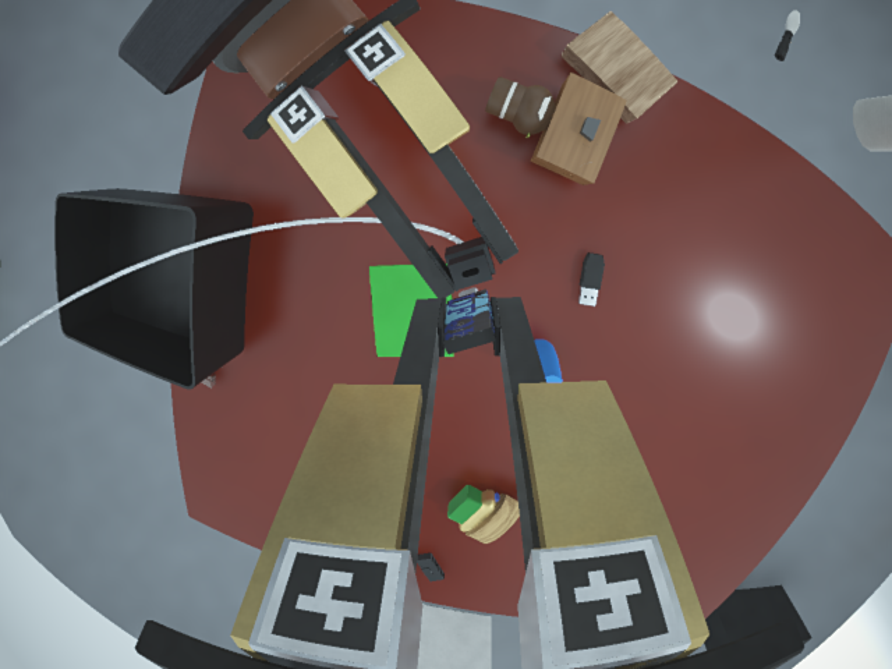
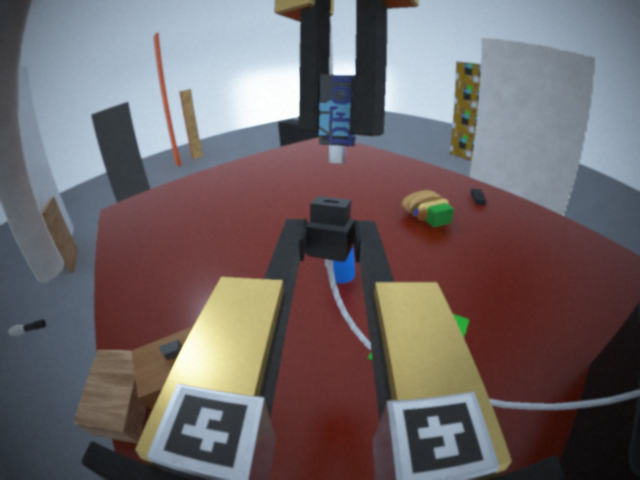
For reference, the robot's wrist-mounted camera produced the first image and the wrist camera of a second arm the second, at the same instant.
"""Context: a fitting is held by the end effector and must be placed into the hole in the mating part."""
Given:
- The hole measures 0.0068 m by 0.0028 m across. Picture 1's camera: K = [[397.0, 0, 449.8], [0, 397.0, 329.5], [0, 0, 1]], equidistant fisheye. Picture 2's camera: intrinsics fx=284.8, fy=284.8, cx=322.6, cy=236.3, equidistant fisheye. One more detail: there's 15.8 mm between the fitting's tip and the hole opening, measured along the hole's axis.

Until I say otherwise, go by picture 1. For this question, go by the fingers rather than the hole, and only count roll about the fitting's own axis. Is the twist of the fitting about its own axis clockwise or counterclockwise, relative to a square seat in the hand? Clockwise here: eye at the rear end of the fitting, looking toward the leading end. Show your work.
Across its leading end, its midline runs from [459, 295] to [477, 289]
Square in the fingers, that would run from [459, 292] to [477, 292]
So it's rolled about 18° counterclockwise
Answer: Counterclockwise
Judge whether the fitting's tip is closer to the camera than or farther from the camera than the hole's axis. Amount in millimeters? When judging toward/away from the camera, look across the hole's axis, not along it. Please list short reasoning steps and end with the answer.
Picture 1: leading end at [468, 292], hole at [470, 272]
Picture 2: leading end at [336, 162], hole at [331, 201]
Let g be the gap along the axis, d the offset away from picture 1's camera, and s the offset to the right in picture 1
s ≈ -0.9 mm
In picture 1 it looks 6.9 mm out along the axis: 0.33 g + 0.95 d + 0.01 s = 6.9
In picture 2 it looks 15.4 mm out along the axis: 0.95 g + 0.26 d + 0.16 s = 15.4
Solving: g = 15.9 mm, d = 1.8 mm
Answer: 1.8 mm farther
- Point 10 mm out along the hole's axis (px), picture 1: [470, 281]
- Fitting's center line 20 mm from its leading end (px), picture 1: [468, 317]
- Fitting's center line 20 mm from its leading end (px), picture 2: [338, 111]
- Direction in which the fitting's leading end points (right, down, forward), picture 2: [-0.02, 0.91, 0.42]
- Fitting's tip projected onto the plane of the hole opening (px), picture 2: [335, 200]
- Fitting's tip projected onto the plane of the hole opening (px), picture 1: [468, 277]
